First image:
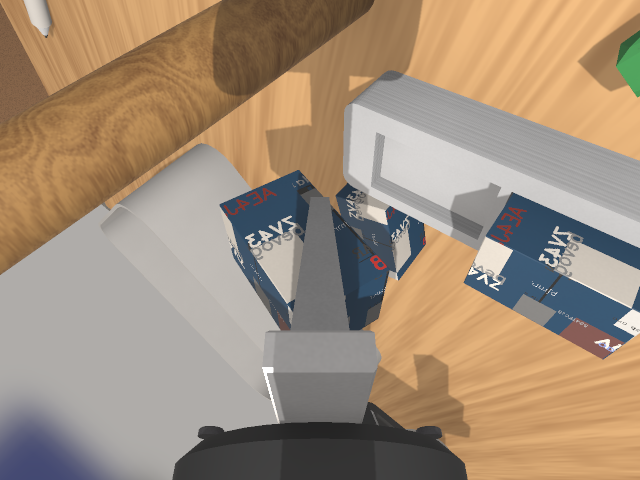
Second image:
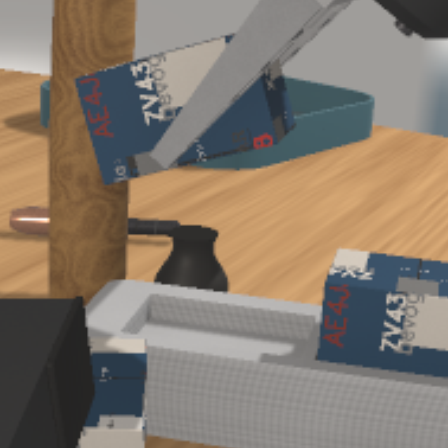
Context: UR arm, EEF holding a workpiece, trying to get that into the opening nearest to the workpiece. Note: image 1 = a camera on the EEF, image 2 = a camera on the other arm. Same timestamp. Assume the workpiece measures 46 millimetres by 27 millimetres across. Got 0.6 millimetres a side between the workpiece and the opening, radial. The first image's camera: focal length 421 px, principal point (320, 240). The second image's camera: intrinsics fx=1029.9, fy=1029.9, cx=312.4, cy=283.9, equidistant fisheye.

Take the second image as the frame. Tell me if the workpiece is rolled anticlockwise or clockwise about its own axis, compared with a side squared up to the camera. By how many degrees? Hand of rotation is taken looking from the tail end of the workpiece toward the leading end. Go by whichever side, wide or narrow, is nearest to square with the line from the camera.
17° clockwise
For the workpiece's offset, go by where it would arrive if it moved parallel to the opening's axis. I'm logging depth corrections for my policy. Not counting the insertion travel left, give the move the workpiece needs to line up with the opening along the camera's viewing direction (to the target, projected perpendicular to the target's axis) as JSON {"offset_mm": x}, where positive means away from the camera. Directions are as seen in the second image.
{"offset_mm": -7.9}
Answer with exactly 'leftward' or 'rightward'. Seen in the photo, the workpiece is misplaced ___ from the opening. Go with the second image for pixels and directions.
leftward
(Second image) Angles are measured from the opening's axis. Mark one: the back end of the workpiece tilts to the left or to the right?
left
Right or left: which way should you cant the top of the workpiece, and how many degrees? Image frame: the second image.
Right, 19 degrees
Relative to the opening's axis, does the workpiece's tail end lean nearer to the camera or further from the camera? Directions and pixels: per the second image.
Further
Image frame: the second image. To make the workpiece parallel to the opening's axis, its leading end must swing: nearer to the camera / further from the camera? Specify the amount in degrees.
7° further
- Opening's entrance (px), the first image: (427, 186)
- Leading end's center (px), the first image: (338, 242)
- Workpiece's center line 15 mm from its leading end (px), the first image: (298, 264)
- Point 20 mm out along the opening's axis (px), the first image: (399, 221)
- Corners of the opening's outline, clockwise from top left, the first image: (376, 132), (501, 187), (477, 240), (370, 186)
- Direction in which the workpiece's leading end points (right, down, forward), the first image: [0.84, -0.43, 0.34]
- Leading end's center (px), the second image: (202, 154)
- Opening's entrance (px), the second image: (221, 323)
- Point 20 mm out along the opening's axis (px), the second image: (225, 252)
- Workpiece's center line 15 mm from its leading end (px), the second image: (187, 98)
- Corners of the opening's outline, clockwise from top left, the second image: (151, 293), (316, 316), (301, 358), (119, 331)
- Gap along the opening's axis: 43.5 mm
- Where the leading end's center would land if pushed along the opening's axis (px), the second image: (194, 311)
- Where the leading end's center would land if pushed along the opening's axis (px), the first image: (408, 164)
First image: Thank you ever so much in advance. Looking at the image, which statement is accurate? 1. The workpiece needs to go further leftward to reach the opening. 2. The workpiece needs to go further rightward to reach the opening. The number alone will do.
2
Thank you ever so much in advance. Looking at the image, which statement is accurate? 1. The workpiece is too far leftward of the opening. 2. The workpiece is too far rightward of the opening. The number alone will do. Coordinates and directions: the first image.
1
